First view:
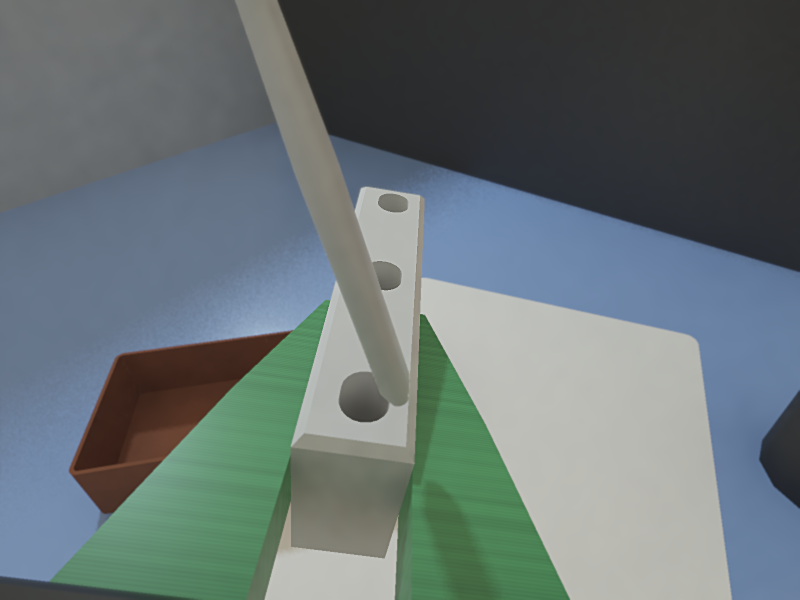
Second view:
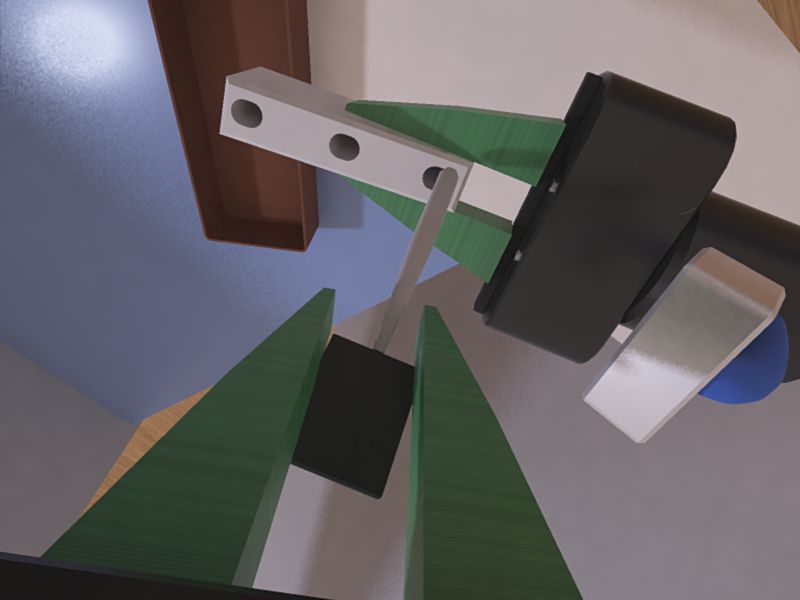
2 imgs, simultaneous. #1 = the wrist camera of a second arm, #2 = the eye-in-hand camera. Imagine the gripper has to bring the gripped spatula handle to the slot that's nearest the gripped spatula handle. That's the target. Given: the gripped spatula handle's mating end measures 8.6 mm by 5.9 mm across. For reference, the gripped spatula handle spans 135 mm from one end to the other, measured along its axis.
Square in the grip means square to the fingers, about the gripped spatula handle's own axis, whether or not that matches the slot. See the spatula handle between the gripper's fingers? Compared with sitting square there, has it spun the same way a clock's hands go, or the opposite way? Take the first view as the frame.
It has spun the same way as a clock's hands, by 6°.
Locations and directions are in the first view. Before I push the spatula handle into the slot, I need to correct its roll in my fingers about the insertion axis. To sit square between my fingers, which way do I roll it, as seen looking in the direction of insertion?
Counterclockwise
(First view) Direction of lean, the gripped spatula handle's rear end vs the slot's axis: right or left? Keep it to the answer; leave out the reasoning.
left
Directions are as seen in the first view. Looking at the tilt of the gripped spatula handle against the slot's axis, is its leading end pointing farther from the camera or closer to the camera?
closer
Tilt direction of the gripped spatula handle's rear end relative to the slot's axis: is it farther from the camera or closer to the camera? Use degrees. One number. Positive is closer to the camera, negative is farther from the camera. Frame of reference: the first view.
-7
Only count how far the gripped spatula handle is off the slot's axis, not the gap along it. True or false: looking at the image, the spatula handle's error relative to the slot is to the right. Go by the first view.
True
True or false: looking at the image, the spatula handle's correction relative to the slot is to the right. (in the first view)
False
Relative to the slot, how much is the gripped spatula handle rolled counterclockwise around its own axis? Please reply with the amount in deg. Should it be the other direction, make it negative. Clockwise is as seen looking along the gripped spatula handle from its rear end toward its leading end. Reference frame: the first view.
0
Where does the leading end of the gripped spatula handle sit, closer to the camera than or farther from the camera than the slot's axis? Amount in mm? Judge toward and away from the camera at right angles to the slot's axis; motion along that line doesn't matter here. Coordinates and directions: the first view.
closer, 3.3 mm
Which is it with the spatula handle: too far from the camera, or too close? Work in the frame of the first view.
Too close to the camera, 3.3 mm.
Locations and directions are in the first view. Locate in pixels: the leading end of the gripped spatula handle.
[400, 397]
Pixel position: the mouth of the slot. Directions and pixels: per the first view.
[365, 395]
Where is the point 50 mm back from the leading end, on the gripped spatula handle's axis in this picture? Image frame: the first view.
[311, 151]
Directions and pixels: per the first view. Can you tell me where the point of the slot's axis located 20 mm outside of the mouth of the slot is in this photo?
[375, 328]
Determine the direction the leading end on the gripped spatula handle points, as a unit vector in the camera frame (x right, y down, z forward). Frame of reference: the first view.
[0.26, 0.83, 0.49]
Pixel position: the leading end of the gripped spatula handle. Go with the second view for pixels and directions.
[451, 171]
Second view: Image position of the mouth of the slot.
[437, 179]
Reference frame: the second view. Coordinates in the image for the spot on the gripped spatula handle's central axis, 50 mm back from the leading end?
[418, 251]
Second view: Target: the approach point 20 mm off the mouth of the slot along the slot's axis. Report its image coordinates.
[438, 193]
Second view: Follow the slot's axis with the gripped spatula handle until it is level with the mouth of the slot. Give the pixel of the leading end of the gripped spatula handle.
[450, 167]
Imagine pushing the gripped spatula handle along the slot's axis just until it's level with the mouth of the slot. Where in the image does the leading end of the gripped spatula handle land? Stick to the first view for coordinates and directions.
[395, 414]
